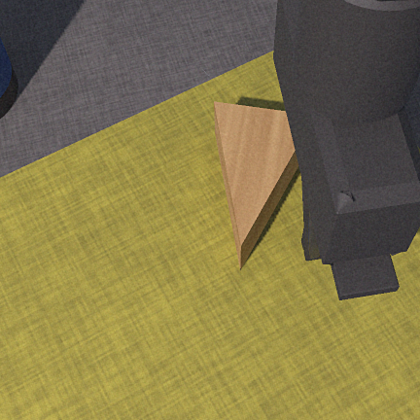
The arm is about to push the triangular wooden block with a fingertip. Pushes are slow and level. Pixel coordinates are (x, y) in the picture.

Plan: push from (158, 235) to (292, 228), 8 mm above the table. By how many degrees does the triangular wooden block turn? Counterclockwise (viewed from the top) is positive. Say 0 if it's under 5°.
43
